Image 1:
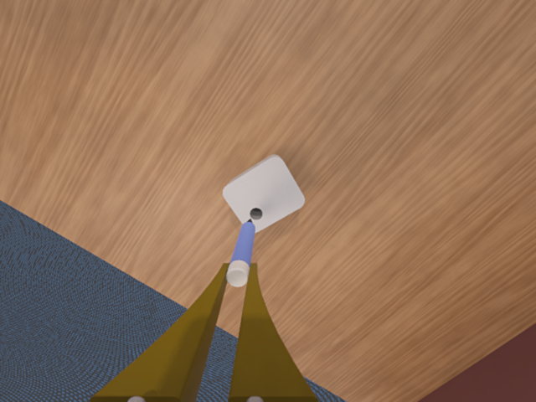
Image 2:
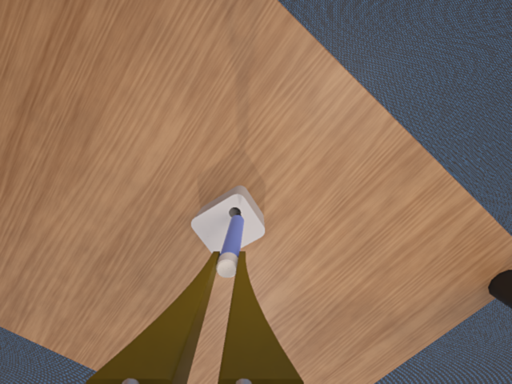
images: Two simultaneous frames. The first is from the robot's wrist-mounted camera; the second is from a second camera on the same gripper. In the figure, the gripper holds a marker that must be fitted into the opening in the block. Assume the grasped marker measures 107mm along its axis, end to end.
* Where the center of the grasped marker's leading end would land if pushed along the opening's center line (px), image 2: [239, 210]
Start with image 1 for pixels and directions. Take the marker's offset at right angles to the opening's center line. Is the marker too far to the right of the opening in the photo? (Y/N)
N
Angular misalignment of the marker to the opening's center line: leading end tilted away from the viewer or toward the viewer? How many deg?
0°
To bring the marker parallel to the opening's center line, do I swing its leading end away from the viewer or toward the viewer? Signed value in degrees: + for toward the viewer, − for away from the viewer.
0
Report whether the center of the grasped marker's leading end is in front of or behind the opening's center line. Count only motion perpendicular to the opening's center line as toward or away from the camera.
Behind
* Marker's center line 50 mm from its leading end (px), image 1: [246, 238]
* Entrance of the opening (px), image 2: [234, 212]
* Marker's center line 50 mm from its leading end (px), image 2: [235, 231]
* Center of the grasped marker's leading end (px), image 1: [250, 219]
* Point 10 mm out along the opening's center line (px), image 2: [234, 215]
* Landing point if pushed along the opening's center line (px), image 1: [250, 216]
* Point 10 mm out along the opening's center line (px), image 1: [255, 216]
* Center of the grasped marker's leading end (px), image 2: [239, 212]
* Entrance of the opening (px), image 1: [256, 213]
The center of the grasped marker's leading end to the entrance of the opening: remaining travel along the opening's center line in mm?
Hard to tell at this size: probably 0 to 22 mm. A closer look would settle it.
